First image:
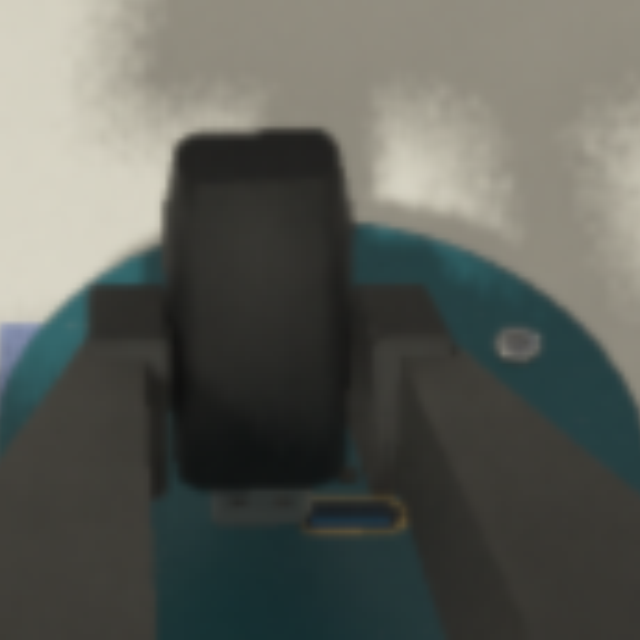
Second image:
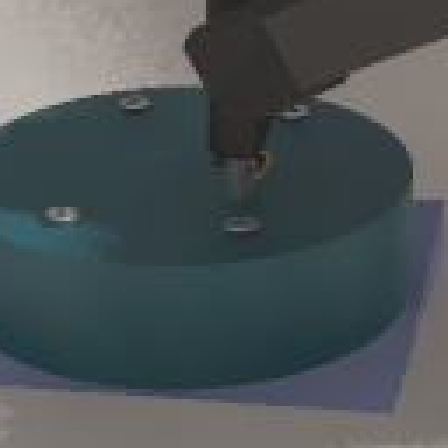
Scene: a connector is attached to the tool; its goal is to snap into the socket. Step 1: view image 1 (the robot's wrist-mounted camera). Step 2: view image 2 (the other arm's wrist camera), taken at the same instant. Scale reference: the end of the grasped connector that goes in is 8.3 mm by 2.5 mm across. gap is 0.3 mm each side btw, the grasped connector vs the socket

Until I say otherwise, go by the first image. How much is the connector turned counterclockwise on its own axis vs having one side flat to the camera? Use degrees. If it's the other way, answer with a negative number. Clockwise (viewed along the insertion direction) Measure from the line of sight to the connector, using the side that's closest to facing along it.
+2
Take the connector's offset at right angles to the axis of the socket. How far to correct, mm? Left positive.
-7.5 mm
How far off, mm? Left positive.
7.5 mm
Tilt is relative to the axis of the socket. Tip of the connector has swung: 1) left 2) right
2
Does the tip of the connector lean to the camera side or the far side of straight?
It leans to the far side, by 2°.
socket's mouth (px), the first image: (351, 515)
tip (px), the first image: (260, 515)
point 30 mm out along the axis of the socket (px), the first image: (384, 253)
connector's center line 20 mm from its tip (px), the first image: (259, 352)
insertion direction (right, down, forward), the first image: [0.00, 0.75, 0.67]
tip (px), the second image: (243, 186)
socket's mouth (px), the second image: (252, 165)
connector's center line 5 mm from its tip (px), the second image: (242, 150)
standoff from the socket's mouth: 0.4 mm
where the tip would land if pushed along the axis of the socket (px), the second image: (243, 189)
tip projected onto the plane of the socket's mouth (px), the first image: (260, 518)
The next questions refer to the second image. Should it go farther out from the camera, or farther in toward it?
Farther out from the camera, 7.5 mm.
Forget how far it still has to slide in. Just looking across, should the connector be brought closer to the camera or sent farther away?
farther away
